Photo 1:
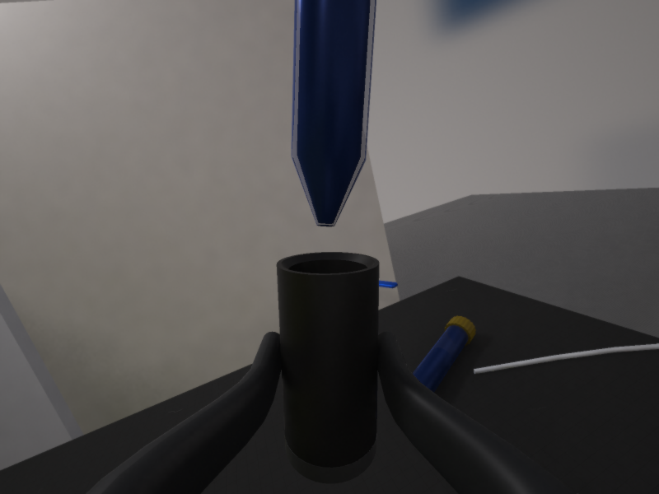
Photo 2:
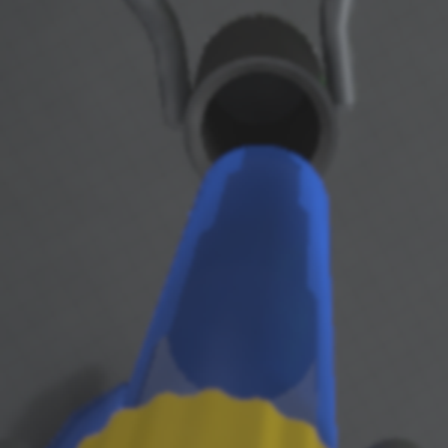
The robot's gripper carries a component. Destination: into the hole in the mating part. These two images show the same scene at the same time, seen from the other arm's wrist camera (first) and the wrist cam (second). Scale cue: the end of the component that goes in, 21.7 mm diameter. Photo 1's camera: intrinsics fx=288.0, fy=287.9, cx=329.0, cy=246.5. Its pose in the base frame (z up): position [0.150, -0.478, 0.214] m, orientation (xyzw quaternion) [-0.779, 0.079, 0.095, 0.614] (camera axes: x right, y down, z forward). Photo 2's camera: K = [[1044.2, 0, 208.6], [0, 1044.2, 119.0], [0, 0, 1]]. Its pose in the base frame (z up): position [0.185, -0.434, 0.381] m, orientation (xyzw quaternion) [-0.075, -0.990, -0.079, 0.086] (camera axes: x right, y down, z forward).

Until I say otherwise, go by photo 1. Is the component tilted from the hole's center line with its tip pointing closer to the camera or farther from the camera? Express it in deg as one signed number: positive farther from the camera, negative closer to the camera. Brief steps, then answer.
If it were straight, the component would be seen about 84° from end-on
It's seen about 84° from end-on
Its back end leans 84 - 84 = 0°
So: 0
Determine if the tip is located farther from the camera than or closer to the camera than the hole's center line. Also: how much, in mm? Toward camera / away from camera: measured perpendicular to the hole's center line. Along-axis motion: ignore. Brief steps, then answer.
Photo 1: tip at (325,225), hole at (327,261)
Photo 2: tip at (267,174), hole at (260,133)
Let g be the gap along the axis, d the offset away from photo 1's camera, and s the offset to the right in photo 1
s ≈ -0.5 mm
In photo 1 it looks 10.8 mm out along the axis: 0.98 g + 0.22 d = 10.8
In photo 2 it looks 7.6 mm out along the axis: 0.25 g + 0.96 d + 0.1 s = 7.6
Solving: g = 9.8 mm, d = 5.4 mm
So: 5.4 mm farther
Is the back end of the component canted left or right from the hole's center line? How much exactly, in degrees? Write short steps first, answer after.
Tip at (325,225)
50 mm back along its center line: (333,43)
If it were straight, that would be at (322,43)
The difference has a component of 11.3 px right
At about 3.66 px/mm, that's 11.3 / 3.66 = 3.1 mm
Its back end leans asin(3.1 / 50) = 4° that way, so its tip points left
So: 4° right
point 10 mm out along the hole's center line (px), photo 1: (327,227)
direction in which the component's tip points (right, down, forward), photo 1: [-0.05, 0.98, 0.17]
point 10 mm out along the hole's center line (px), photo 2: (260,147)
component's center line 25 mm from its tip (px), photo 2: (260,220)
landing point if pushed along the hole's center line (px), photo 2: (266,159)
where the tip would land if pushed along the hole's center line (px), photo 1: (326,257)
